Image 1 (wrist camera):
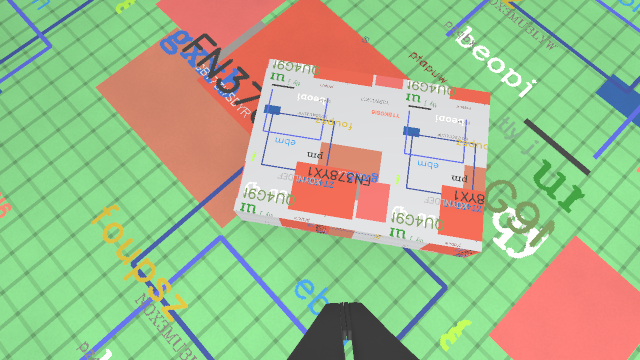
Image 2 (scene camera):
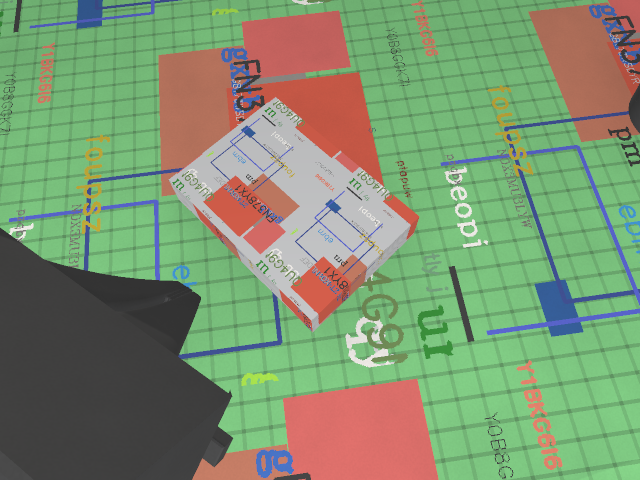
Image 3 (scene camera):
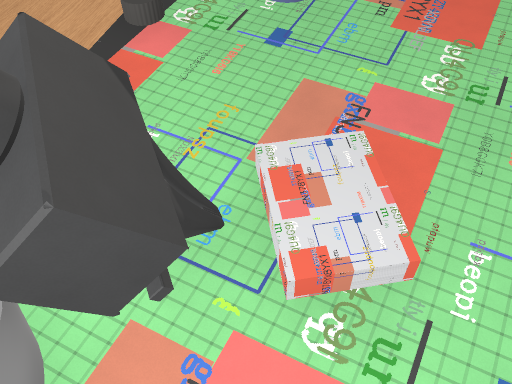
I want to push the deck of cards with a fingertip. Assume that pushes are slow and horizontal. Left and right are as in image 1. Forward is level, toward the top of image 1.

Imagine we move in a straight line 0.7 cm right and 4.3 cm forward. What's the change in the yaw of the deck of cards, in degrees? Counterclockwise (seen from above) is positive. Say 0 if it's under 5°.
0

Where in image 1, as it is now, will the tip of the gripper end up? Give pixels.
(359, 192)

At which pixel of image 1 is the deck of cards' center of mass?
(365, 156)

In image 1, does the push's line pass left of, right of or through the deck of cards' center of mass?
Through it

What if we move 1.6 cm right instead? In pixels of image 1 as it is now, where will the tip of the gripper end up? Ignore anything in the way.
(387, 306)

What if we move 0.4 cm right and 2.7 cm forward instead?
(353, 232)
